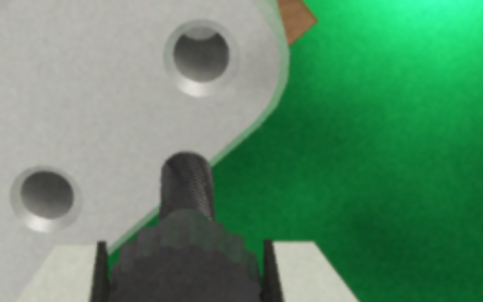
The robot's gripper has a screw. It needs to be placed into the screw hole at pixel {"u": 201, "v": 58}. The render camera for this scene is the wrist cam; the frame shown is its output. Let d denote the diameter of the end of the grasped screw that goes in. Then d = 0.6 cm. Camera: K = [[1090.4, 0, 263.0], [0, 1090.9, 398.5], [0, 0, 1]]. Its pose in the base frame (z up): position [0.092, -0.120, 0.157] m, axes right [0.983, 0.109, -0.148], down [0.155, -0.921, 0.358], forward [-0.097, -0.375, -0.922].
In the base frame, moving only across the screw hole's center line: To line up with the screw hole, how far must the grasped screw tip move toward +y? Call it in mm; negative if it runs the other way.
10
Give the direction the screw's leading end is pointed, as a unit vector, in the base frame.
[-0.23, 0.22, -0.95]
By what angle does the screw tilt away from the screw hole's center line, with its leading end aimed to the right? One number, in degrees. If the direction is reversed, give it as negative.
0
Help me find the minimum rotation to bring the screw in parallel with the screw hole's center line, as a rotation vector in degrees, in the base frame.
[0, 0, 0]
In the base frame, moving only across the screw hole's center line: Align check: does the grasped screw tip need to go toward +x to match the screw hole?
Yes
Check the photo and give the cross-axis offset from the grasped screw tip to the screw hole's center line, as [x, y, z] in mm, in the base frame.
[1.4, 9.7, 1.9]
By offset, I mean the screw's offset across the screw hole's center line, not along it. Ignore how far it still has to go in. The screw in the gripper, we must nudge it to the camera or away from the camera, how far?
To the camera, 10 mm.
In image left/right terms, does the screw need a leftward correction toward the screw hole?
No
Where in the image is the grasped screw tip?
[186, 174]
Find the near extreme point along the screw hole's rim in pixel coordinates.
[200, 29]
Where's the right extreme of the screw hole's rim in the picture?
[230, 58]
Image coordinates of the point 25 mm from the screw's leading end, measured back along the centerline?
[187, 282]
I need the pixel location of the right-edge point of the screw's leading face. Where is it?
[212, 173]
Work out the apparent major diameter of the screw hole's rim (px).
57 px
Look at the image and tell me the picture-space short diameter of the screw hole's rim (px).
56 px
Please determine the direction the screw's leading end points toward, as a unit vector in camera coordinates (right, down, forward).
[-0.06, -0.58, 0.81]
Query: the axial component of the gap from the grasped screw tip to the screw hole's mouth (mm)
10 mm
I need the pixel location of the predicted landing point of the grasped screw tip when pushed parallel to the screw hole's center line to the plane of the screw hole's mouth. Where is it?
[186, 139]
